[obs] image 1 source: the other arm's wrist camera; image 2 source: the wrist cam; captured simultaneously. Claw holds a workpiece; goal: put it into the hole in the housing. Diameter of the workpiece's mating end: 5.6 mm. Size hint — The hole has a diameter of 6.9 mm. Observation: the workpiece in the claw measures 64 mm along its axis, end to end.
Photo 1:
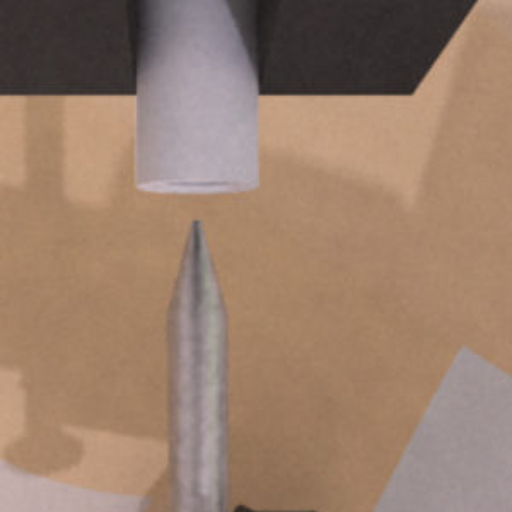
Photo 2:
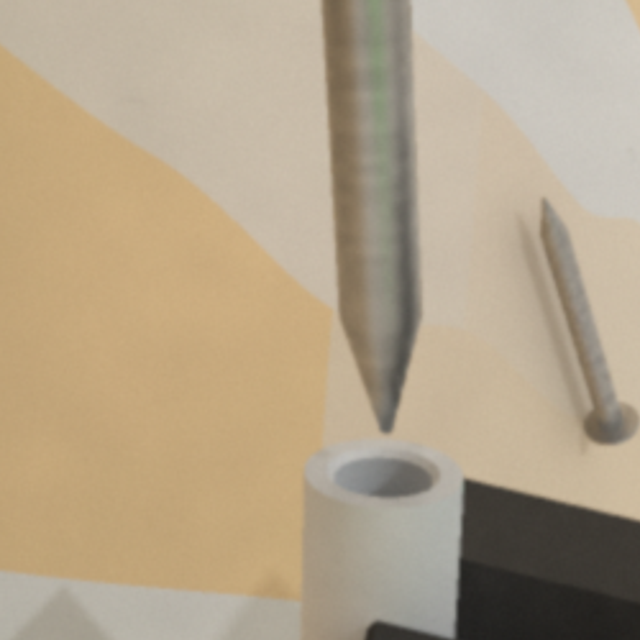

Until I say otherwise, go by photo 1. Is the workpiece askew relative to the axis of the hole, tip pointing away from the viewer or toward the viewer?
toward

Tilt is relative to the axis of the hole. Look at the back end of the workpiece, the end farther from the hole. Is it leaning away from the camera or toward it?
Away

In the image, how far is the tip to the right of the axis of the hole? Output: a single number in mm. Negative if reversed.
-0.1
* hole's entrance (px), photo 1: (197, 187)
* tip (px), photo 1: (196, 220)
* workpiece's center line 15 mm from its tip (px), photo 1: (197, 384)
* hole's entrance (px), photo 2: (383, 471)
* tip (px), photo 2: (386, 431)
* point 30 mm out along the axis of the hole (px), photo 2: (401, 35)
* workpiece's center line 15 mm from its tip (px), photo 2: (376, 220)
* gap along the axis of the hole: 3.0 mm
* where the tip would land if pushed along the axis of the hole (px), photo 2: (384, 471)
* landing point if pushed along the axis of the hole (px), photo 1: (196, 187)
